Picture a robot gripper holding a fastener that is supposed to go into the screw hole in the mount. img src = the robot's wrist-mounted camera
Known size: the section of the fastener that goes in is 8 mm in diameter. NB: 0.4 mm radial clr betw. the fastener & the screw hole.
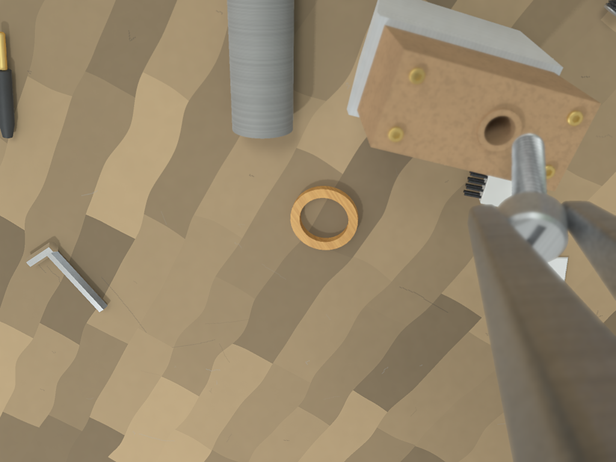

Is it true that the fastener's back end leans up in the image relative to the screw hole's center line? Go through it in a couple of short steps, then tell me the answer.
Leading end at (528, 145)
30 mm back along its center line: (529, 219)
If it were straight, that would be at (579, 197)
The difference has a component of 25.7 px down in the image
At about 4.1 px/mm, that's 25.7 / 4.1 = 6.3 mm
Its back end leans asin(6.3 / 30) = 12° that way, so its leading end points up in the image
=> no
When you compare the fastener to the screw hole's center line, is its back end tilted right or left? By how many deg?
left, 17°
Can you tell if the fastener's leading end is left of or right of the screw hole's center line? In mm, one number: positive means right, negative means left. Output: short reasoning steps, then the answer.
Leading end at (528, 145), screw hole at (499, 130)
Gap along the axis ≈ 11.5 mm
Pushed straight in, it lands at (512, 129)
Its miss has a component of 12.9 px right
Scale that way ≈ 3.54 px/mm
Offset = 12.9 / 3.54 = 3.6 mm
=> 3.6
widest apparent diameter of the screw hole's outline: 33 px
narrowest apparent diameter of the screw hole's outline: 27 px
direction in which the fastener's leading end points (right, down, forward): [0.25, -0.66, 0.71]
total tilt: 21°
